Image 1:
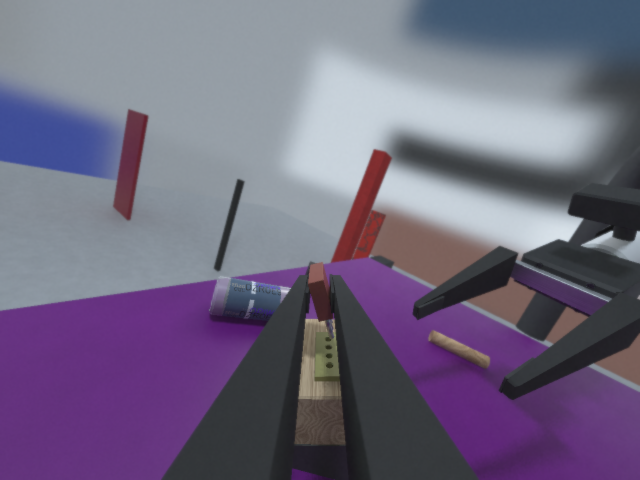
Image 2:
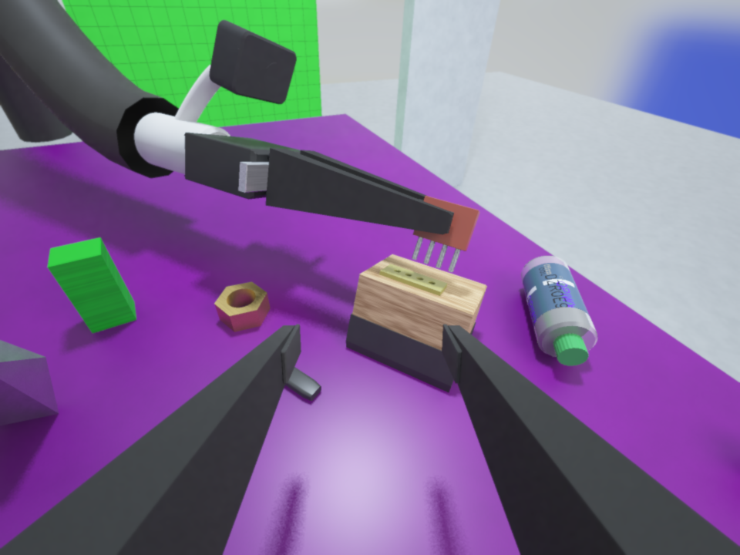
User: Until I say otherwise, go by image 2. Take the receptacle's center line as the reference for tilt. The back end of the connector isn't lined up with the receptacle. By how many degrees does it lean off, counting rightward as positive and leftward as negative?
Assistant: +4°

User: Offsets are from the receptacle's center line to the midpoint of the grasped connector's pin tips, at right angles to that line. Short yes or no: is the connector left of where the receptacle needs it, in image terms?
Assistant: No

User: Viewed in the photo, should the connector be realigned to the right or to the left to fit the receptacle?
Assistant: Left

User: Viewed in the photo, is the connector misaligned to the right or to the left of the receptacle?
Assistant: Right

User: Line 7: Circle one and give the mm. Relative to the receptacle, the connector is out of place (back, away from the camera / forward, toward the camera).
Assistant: Forward, toward the camera, 3.6 mm

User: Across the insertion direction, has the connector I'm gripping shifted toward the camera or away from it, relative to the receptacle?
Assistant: It has shifted toward the camera.

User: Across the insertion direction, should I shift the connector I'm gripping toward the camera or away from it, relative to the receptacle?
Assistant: I should shift it away from the camera.

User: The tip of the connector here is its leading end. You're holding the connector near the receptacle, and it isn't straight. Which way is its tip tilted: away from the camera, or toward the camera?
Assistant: toward

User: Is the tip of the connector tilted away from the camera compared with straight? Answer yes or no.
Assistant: no
